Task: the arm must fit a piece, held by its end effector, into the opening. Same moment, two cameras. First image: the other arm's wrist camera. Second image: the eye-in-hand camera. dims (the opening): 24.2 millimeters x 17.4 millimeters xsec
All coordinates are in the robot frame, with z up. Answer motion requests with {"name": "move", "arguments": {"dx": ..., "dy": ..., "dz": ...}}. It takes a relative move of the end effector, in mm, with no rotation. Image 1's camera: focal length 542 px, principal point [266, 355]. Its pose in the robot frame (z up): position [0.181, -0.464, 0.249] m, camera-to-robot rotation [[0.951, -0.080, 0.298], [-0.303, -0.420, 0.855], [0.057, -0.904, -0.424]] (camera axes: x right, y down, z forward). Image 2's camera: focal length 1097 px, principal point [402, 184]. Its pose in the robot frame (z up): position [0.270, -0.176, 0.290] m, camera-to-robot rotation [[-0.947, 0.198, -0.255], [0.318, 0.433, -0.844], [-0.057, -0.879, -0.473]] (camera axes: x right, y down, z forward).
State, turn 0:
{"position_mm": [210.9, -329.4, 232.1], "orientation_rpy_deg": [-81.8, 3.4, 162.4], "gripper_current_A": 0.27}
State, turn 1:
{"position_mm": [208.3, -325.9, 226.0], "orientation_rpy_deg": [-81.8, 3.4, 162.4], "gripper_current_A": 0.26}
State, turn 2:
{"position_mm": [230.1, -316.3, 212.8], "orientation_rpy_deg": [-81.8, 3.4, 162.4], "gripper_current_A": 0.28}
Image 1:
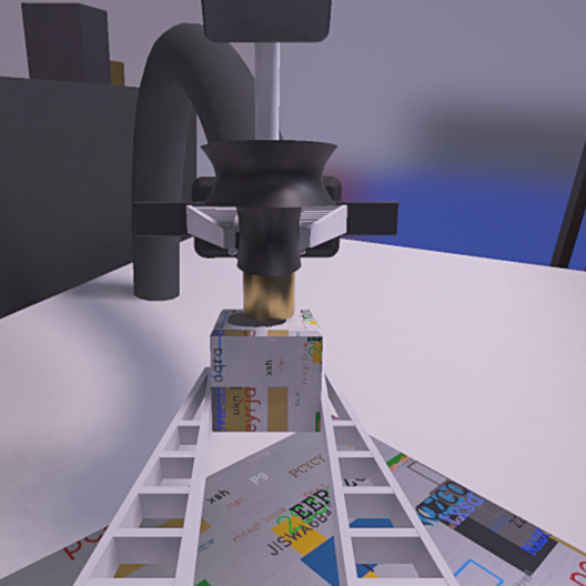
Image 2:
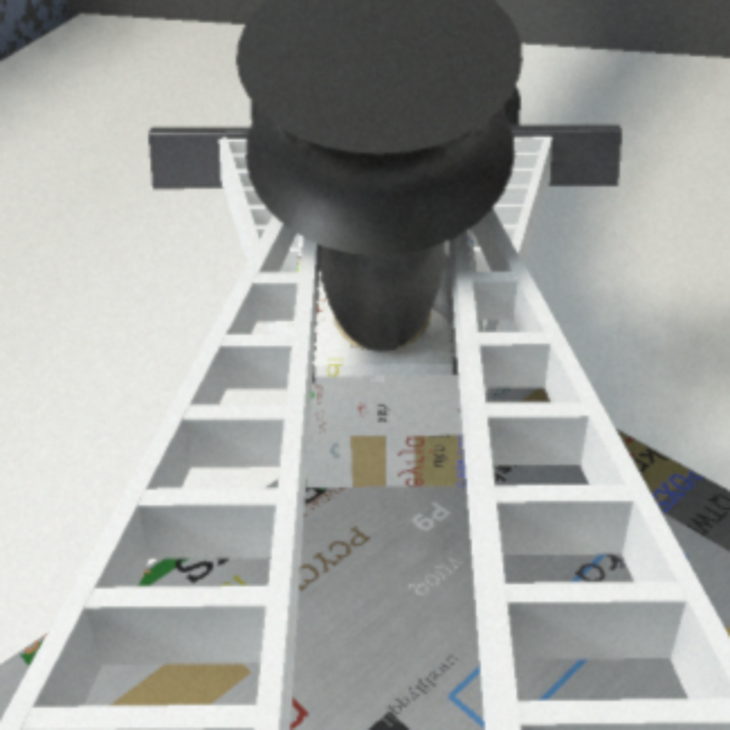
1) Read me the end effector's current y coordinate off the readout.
-316.3 mm

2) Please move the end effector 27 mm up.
{"name": "move", "arguments": {"dx": 0.0, "dy": 0.0, "dz": 27.0}}
